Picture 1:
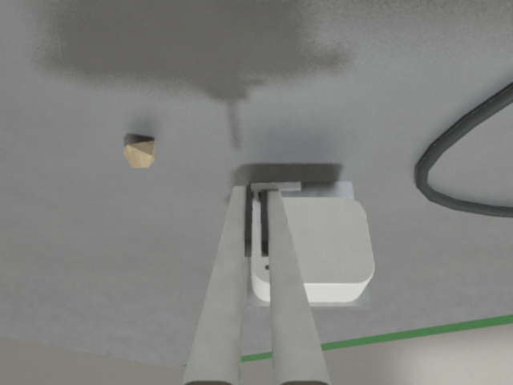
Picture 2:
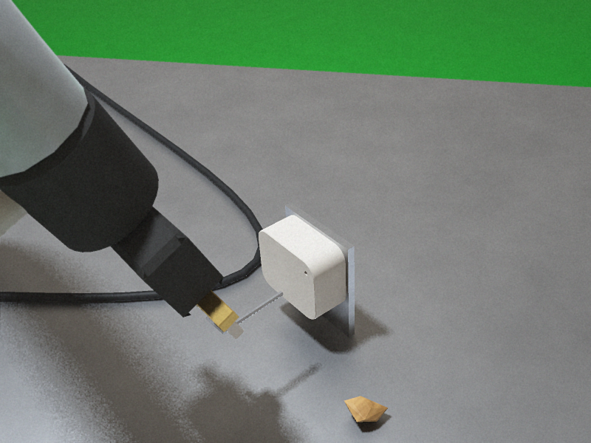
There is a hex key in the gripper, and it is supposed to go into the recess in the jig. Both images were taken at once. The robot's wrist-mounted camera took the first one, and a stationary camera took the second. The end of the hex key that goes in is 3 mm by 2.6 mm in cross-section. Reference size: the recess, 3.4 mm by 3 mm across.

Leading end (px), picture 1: (261, 245)
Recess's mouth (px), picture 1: (267, 267)
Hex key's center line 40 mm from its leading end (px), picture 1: (256, 195)
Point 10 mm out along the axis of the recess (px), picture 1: (268, 258)
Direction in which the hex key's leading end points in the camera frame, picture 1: [0.05, 0.56, 0.83]
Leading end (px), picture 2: (282, 292)
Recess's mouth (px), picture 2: (305, 273)
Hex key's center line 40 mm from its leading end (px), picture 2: (230, 327)
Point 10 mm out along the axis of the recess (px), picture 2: (293, 280)
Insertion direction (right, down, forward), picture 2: [0.78, -0.40, 0.48]
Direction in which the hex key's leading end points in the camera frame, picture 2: [0.75, -0.45, 0.49]
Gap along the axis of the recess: 21.7 mm
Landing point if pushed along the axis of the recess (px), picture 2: (309, 277)
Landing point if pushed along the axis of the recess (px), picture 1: (260, 264)

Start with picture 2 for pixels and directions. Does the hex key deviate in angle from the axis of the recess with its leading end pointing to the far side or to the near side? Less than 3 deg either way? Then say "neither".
neither

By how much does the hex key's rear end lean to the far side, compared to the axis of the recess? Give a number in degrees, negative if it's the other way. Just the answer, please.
-1

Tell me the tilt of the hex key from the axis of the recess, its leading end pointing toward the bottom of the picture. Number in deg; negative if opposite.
-3

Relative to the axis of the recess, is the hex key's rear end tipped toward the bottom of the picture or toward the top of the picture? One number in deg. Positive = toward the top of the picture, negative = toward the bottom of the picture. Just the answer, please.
-3

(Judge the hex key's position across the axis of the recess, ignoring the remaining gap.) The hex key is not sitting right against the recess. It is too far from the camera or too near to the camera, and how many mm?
Too near to the camera, by 1.5 mm.

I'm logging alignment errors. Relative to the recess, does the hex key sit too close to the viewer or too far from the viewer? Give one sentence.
It sits too close to the viewer.

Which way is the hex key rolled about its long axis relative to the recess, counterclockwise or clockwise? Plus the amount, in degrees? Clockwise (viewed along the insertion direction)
Can't tell exactly from this view: somewhere between 25 deg clockwise and 14 deg counterclockwise. A closer look or another angle would help.

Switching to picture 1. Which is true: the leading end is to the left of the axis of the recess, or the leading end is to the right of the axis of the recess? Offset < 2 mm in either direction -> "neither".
Left
